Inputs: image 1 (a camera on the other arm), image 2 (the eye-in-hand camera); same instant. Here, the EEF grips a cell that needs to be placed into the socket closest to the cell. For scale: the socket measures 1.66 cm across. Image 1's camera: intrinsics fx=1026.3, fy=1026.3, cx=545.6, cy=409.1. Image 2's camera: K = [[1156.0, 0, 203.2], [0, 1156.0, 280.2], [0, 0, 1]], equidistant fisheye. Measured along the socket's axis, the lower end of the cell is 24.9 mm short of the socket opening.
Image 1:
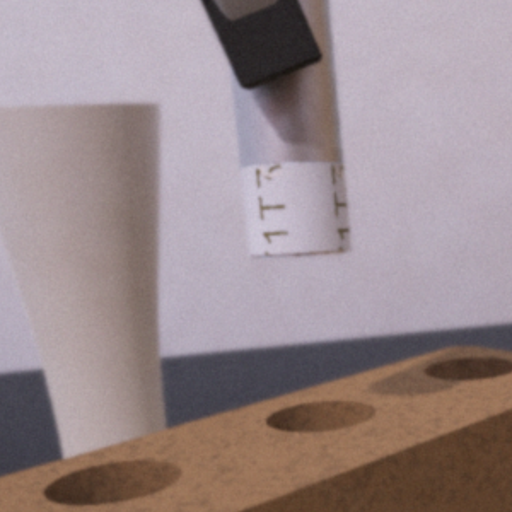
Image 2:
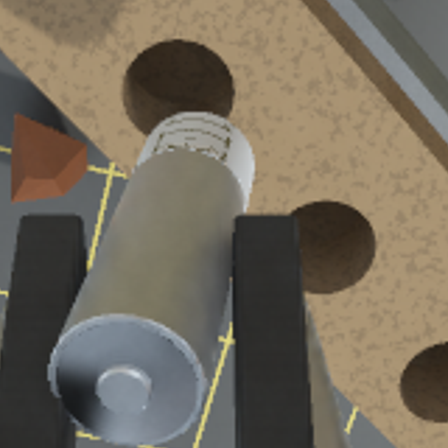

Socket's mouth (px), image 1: (321, 415)
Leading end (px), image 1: (301, 255)
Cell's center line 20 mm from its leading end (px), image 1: (287, 111)
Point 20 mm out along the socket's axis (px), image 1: (308, 286)
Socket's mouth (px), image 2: (178, 93)
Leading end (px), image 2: (198, 163)
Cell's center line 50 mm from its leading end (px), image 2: (125, 385)
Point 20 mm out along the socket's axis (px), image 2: (175, 145)
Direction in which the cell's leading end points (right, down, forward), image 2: [0.13, -0.48, 0.87]
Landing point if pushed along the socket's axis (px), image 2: (199, 96)
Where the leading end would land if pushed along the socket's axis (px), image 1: (317, 421)
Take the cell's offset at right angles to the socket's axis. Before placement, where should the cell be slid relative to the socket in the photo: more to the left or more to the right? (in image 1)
It should be slid more to the right.
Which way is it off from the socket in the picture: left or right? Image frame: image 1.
Left
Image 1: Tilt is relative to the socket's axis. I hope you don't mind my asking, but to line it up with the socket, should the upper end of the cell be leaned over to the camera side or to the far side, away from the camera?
Camera side
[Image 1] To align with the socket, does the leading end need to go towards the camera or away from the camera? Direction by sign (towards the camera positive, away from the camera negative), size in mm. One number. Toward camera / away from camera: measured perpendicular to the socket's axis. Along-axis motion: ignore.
-3.0
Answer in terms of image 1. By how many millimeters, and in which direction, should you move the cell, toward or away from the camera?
3.0 mm away from the camera
